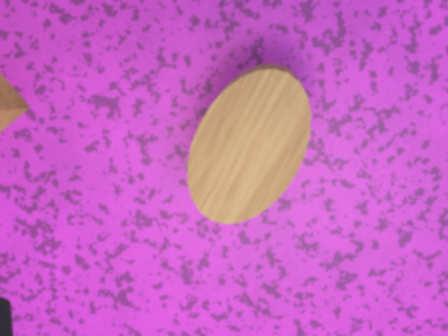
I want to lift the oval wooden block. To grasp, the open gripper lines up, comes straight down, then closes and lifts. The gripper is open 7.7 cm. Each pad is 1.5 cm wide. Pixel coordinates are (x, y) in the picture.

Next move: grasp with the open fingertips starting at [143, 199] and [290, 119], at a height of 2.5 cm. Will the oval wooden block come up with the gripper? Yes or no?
No
